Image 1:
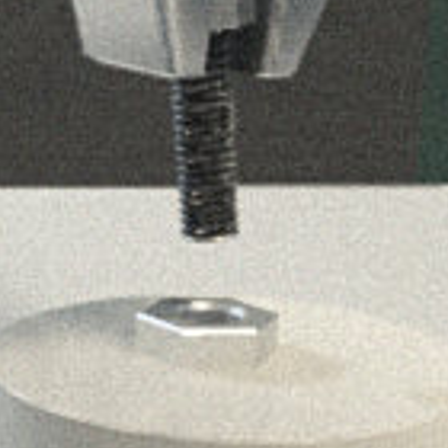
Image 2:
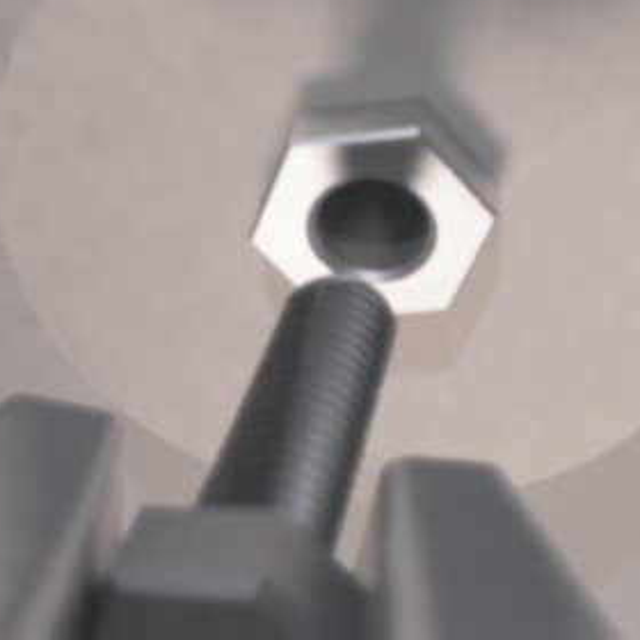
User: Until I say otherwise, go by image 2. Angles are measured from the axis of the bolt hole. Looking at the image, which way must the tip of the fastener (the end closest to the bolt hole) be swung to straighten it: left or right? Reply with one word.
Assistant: left
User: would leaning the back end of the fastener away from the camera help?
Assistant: yes
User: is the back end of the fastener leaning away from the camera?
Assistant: no
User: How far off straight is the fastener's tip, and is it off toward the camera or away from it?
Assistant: 4°, away from the camera
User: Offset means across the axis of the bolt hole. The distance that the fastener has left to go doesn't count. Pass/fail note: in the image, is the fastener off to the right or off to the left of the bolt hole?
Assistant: Off to the left
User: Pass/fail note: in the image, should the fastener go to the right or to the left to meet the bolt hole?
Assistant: To the right
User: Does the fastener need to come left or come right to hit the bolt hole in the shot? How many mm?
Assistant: Right, 1 mm
